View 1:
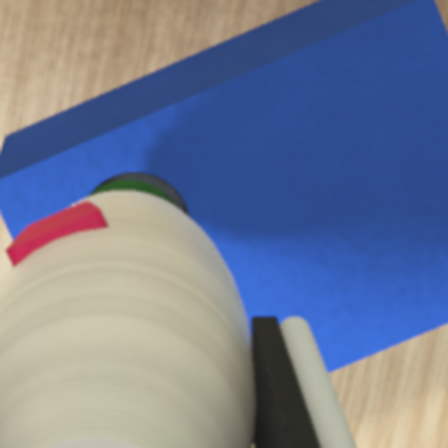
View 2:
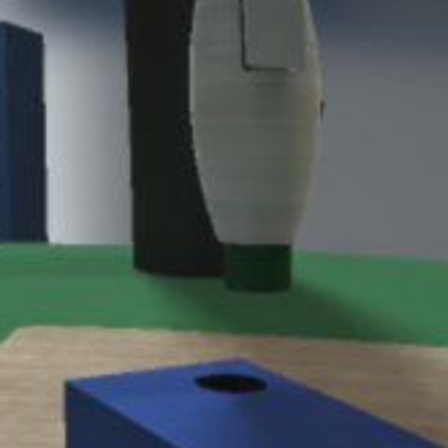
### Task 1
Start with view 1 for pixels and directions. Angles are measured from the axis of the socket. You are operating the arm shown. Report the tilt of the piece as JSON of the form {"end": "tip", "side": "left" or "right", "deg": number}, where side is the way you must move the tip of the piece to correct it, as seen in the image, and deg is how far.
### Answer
{"end": "tip", "side": "left", "deg": 3}

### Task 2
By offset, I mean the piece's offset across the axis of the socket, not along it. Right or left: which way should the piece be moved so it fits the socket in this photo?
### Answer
right

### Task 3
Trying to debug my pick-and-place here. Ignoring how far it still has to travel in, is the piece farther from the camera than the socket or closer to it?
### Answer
Closer

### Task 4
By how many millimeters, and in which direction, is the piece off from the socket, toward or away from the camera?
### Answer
5.3 mm toward the camera

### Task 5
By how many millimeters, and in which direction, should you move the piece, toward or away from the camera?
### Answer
5.3 mm away from the camera
